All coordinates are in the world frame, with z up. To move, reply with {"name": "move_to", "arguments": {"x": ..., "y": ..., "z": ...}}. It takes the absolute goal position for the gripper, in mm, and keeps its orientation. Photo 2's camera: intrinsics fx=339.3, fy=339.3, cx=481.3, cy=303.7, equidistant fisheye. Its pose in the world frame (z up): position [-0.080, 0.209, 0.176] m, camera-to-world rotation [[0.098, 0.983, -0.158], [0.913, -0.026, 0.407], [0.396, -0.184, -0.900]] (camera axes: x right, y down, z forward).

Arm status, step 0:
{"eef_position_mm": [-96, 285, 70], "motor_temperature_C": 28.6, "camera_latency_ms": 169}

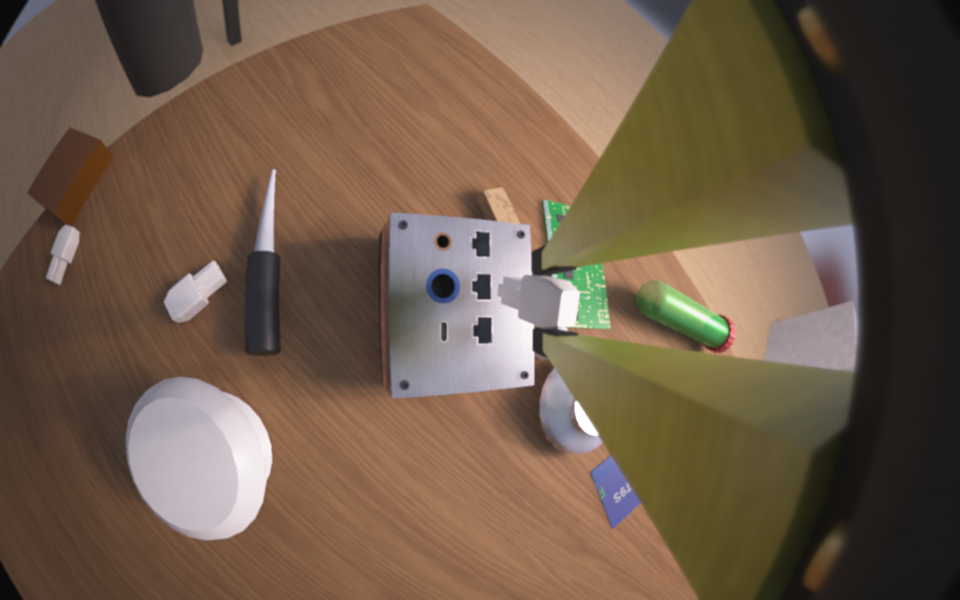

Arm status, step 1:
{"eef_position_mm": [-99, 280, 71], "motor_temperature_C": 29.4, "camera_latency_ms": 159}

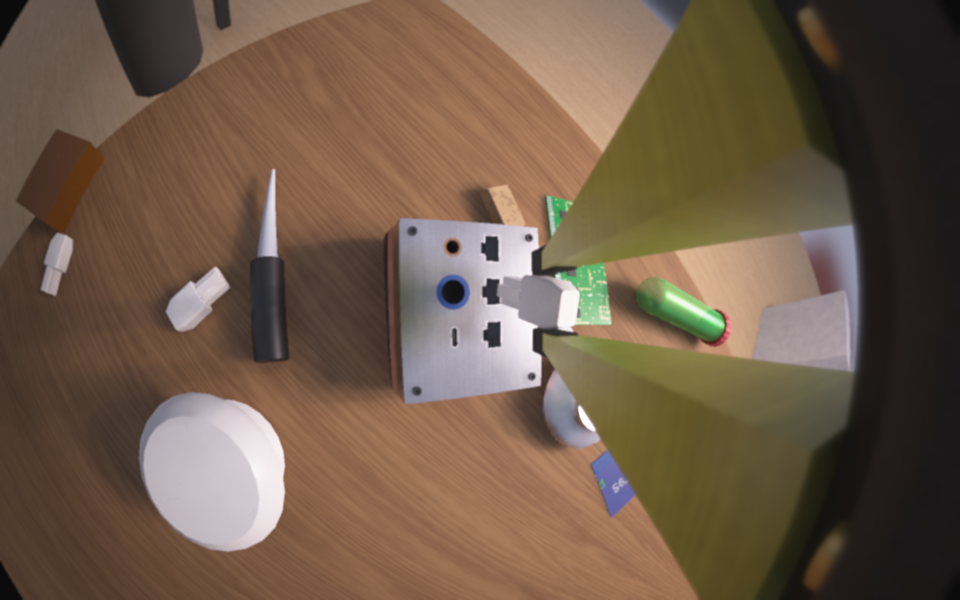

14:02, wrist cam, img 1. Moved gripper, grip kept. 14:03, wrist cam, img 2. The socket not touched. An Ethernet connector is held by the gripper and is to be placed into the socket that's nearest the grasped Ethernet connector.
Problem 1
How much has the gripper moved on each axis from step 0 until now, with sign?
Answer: [-3, -5, 1]

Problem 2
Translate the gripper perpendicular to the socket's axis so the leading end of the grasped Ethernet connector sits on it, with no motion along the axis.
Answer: {"name": "move_to", "arguments": {"x": -99, "y": 280, "z": 71}}
